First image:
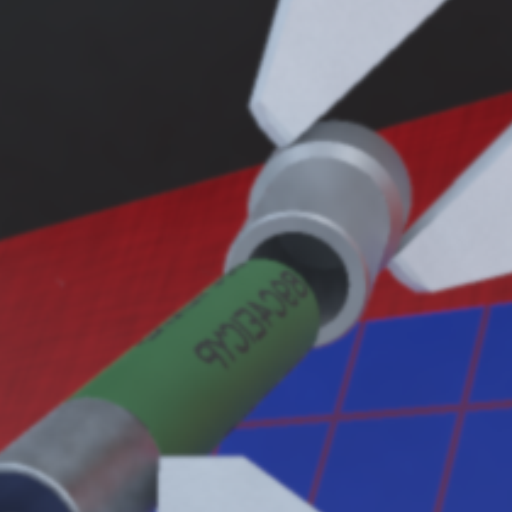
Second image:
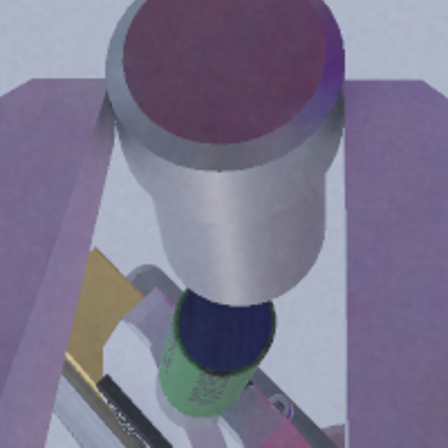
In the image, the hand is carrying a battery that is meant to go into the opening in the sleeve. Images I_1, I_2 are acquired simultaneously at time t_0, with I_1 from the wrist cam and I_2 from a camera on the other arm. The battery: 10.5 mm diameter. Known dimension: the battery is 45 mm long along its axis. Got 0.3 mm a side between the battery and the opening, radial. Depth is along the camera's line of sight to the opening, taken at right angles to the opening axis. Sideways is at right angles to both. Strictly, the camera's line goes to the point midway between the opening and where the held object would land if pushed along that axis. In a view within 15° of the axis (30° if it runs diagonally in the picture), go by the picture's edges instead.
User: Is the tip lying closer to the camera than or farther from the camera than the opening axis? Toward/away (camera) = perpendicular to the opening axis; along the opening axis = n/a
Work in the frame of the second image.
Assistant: closer
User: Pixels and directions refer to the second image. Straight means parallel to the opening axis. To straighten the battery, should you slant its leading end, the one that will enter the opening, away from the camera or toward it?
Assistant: away
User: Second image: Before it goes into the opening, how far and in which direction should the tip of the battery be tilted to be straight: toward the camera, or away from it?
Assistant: 10.6° away from the camera
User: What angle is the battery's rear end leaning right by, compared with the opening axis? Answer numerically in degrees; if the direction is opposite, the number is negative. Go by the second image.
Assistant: -6.5
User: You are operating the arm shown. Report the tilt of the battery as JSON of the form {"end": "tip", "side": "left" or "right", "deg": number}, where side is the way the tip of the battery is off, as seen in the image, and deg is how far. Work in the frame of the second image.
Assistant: {"end": "tip", "side": "right", "deg": 6.5}
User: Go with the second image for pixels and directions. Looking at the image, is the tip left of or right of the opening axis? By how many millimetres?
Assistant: 3.0 mm left
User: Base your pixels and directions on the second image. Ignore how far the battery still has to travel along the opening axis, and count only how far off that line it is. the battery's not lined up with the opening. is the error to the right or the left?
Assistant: to the left
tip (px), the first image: (268, 312)
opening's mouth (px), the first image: (295, 282)
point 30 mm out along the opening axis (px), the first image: (241, 404)
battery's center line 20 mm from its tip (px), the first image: (173, 397)
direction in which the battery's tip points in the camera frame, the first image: [0.39, -0.26, 0.88]
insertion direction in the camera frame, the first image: [0.18, -0.28, 0.94]
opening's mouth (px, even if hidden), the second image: (243, 226)
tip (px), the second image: (225, 321)
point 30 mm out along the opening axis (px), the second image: (256, 337)
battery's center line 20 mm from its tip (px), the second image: (210, 354)
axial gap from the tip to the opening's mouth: 17.7 mm
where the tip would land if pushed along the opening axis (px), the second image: (215, 253)
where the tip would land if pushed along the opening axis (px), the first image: (298, 249)
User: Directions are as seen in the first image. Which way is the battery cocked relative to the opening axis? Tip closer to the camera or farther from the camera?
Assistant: closer
